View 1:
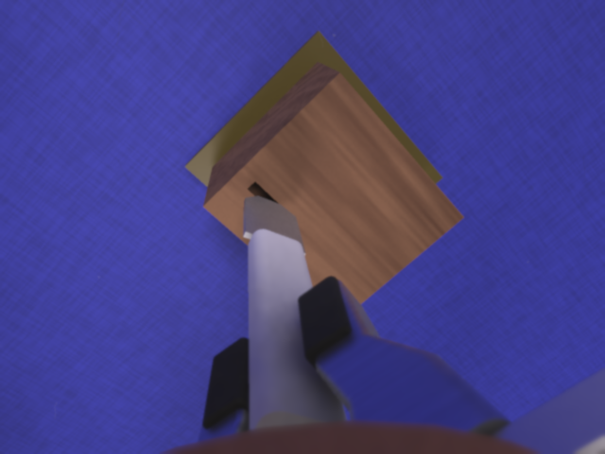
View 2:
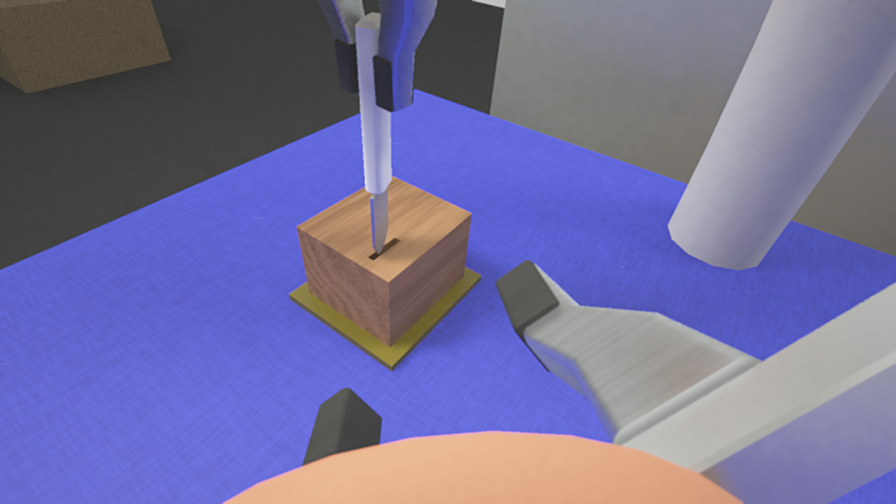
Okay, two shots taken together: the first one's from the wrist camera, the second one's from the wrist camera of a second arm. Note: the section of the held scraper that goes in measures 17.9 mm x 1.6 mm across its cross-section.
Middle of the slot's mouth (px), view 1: (272, 204)
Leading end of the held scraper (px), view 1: (269, 201)
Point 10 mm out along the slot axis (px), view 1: (273, 215)
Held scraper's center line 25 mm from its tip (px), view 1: (273, 230)
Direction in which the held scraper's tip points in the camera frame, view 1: [-0.11, -0.39, 0.91]
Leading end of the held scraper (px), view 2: (381, 248)
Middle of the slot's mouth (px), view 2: (384, 248)
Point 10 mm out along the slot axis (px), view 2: (384, 233)
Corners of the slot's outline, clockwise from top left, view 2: (367, 257), (394, 237), (400, 240), (373, 260)
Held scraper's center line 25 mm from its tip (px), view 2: (379, 207)
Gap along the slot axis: 1.1 mm
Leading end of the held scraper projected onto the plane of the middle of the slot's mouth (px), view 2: (381, 250)
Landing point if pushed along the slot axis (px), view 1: (268, 200)

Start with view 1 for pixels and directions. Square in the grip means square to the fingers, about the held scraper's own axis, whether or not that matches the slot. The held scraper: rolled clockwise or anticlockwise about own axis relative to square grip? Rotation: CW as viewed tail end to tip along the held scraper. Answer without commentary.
Anticlockwise

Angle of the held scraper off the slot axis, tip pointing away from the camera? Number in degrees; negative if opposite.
0

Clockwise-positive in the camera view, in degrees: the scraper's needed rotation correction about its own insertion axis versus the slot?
22°

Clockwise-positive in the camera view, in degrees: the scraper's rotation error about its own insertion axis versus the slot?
-22°

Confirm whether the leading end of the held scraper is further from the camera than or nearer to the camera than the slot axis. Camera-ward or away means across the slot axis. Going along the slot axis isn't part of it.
Nearer

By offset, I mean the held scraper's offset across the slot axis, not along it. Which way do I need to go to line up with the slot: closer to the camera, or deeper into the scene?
Deeper into the scene.
